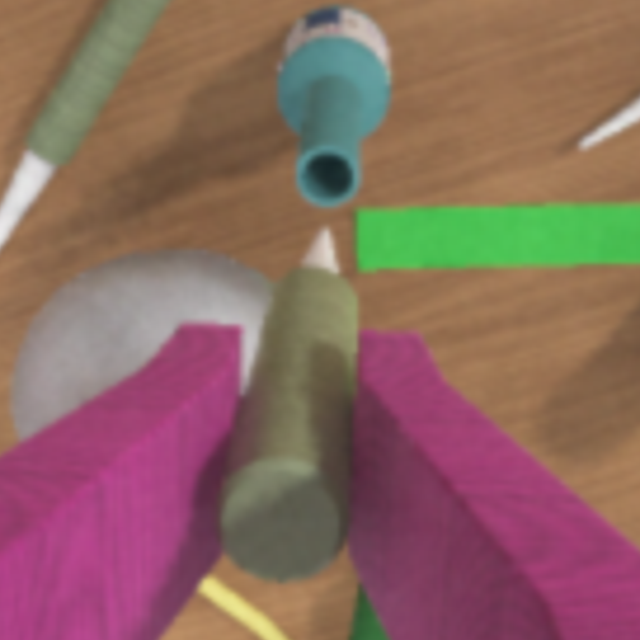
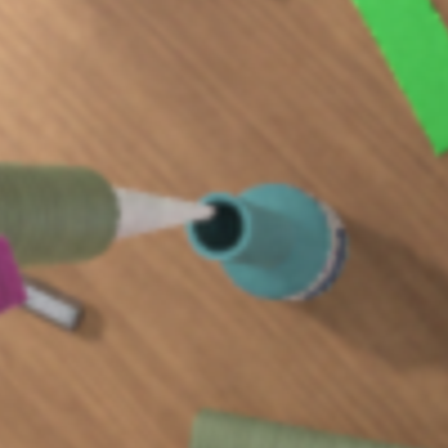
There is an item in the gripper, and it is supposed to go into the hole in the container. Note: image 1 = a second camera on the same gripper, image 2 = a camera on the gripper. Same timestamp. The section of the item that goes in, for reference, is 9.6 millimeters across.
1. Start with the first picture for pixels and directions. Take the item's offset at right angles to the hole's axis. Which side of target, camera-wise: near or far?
Far.

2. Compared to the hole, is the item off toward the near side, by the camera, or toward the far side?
Toward the far side, 3.3 mm.
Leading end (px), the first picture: x=324, y=233
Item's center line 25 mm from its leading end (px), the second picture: x=152, y=212
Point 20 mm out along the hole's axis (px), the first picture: x=325, y=212
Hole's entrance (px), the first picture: x=327, y=176

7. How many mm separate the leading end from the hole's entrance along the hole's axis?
Hard to tell at this size: probably 6 to 35 mm. A closer look would help.
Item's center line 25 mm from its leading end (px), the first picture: x=319, y=266

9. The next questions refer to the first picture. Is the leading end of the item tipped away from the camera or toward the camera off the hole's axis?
Away
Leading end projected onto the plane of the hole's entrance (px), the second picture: x=234, y=219
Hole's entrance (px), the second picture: x=218, y=226
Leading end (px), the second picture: x=208, y=211
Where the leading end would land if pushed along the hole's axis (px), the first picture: x=327, y=192
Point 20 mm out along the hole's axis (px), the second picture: x=194, y=219
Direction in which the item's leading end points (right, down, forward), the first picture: [0.06, -0.35, 0.94]

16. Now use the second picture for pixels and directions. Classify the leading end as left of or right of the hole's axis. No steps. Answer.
Right

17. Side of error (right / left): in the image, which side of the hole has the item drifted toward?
Right
